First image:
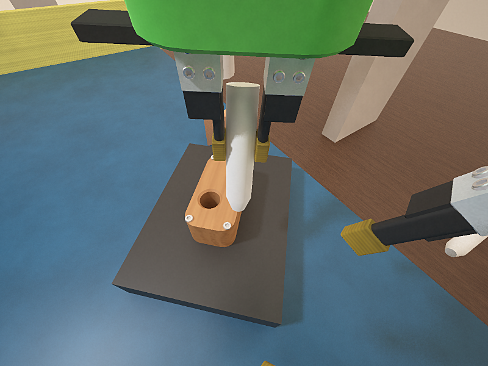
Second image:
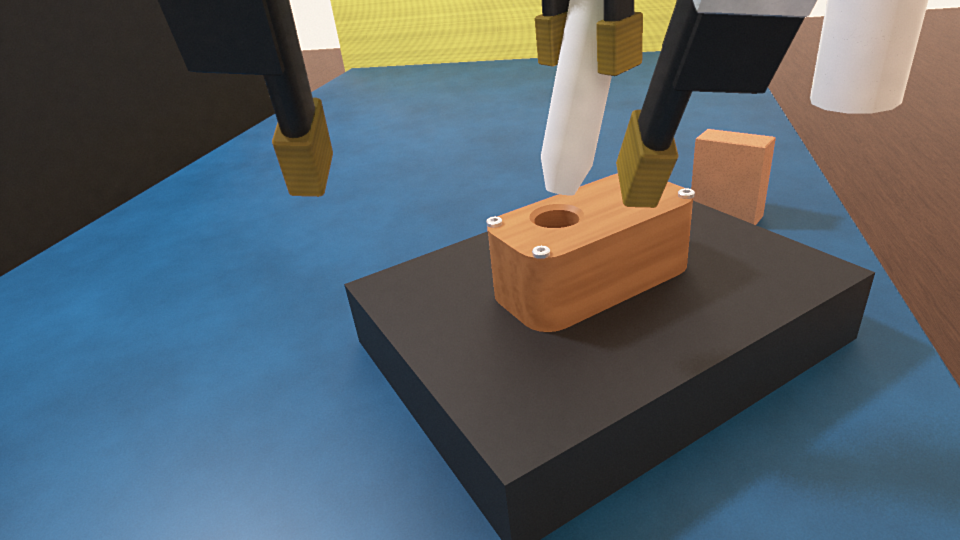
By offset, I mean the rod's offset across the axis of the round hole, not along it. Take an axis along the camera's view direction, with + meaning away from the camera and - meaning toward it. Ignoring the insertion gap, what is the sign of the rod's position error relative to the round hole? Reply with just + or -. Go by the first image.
-
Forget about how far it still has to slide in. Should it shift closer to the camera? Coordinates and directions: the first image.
No
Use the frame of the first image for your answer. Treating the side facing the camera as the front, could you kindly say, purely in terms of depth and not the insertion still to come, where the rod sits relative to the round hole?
In front of it
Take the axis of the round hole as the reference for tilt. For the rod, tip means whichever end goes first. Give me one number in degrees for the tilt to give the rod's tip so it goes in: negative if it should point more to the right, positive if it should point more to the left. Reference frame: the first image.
-4°
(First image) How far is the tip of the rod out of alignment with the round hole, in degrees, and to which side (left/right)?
4 degrees, left
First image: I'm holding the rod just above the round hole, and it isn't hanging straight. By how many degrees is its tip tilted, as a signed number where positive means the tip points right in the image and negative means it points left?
-4°
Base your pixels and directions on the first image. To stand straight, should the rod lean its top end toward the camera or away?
toward
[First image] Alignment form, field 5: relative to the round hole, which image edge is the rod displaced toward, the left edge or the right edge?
Right edge
